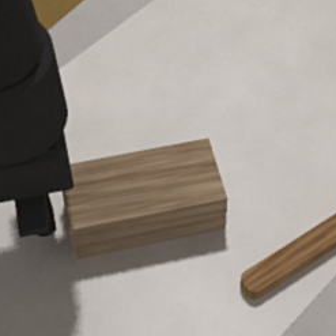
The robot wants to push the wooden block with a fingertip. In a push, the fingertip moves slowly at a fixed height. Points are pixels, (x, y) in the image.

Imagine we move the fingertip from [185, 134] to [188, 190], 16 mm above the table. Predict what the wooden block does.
It slides, and turns clockwise by about 30° (seen from above).
